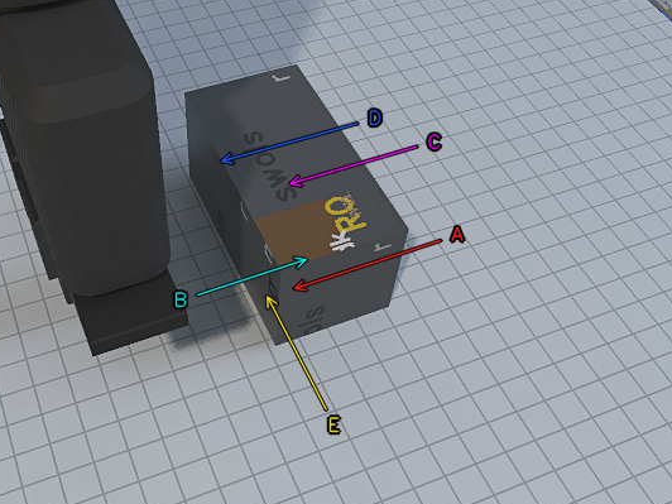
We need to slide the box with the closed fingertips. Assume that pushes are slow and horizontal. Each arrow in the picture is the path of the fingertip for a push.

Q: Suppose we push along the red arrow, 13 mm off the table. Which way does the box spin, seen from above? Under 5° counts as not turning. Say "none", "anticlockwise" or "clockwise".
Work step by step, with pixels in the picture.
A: The push goes from (440, 240) to (294, 288).
In the picture, it goes mostly left.
The center of mass is at (286, 199). Projected to the push's height, it's at (285, 214).
The push's line passes below the center of mass.
Pushing left, below the center of mass, turns it clockwise.
Answer: clockwise
